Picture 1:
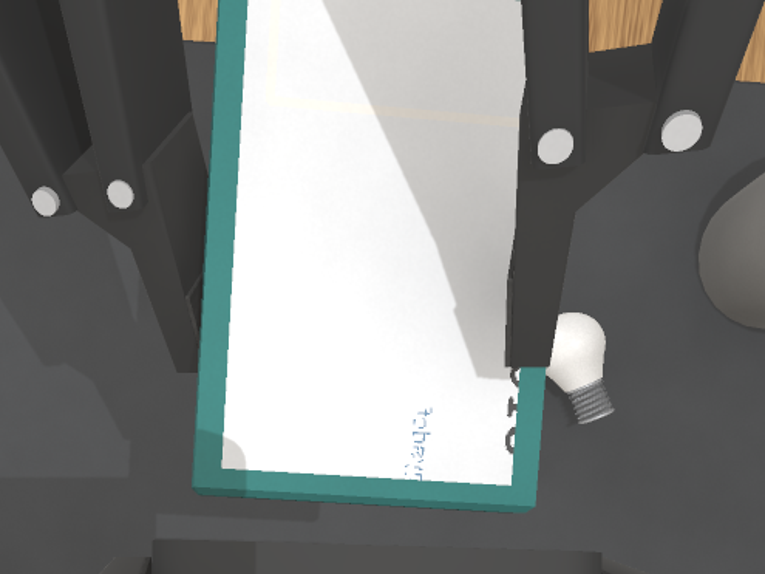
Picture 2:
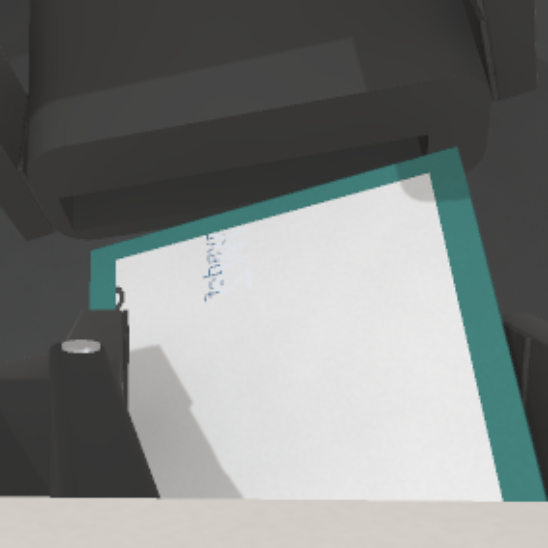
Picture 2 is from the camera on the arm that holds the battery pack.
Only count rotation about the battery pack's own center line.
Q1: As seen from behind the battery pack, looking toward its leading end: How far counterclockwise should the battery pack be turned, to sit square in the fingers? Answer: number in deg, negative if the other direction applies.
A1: -25.7

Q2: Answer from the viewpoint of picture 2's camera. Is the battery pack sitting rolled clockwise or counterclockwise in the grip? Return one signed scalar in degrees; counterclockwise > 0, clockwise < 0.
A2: 25.7

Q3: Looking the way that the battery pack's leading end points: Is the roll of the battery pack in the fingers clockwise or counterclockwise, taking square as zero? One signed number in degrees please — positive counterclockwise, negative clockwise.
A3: 25.7
